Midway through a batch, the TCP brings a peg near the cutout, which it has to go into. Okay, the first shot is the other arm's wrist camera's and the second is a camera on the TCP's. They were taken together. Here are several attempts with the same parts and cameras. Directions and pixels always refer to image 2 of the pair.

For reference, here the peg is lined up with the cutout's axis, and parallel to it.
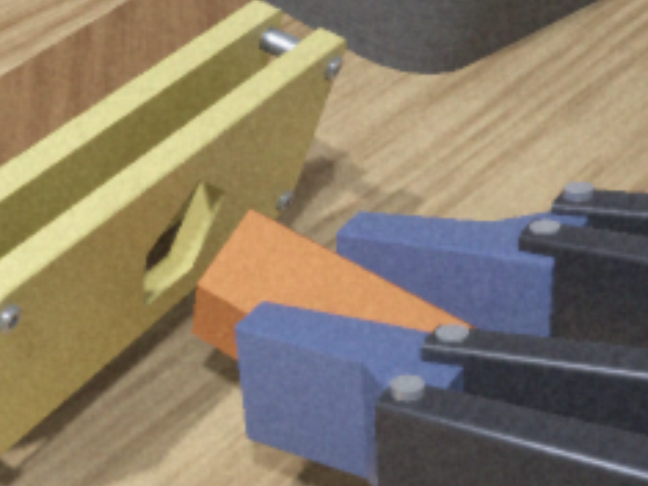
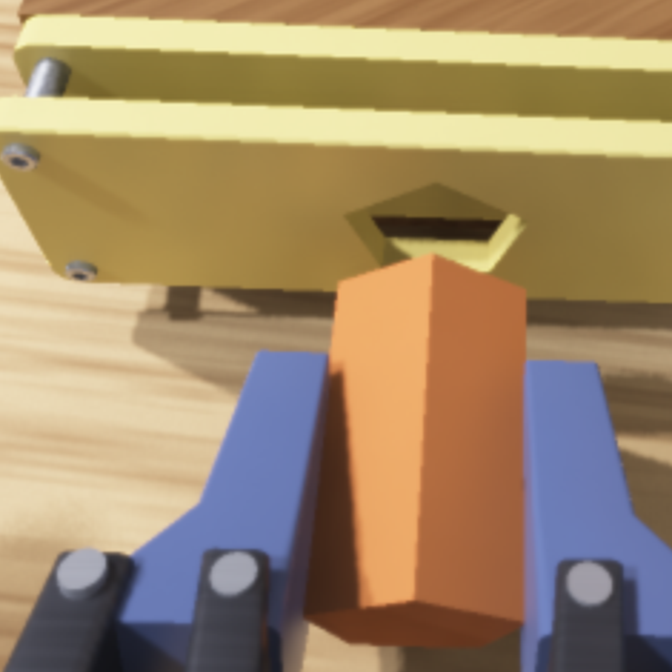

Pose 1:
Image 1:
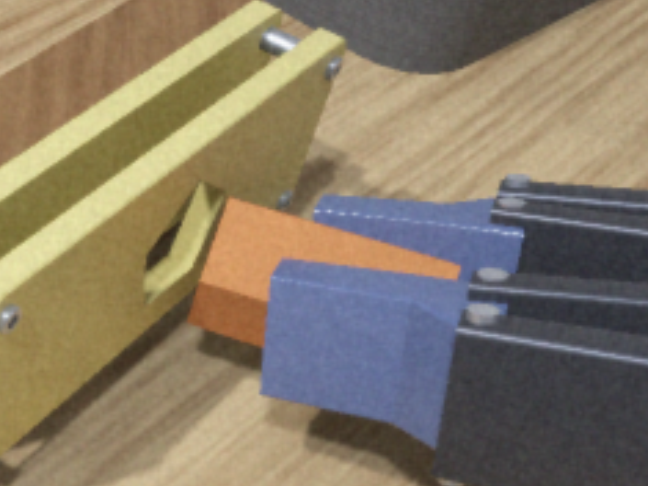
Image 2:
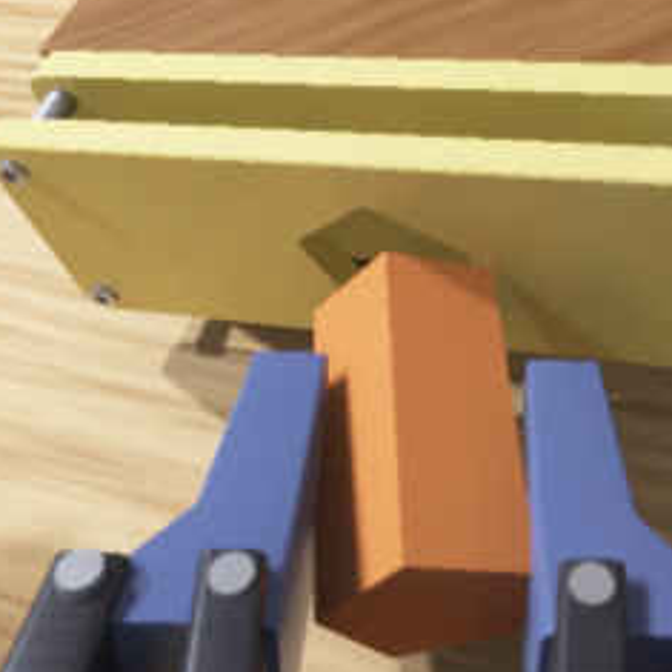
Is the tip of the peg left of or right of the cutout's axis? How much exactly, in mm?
5.1 mm right
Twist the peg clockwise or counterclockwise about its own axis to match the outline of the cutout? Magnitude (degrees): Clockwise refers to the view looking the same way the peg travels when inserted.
1° clockwise
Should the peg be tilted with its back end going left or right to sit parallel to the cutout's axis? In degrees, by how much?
18° left
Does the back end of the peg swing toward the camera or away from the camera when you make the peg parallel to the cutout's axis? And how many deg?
8° away
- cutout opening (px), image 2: (388, 266)
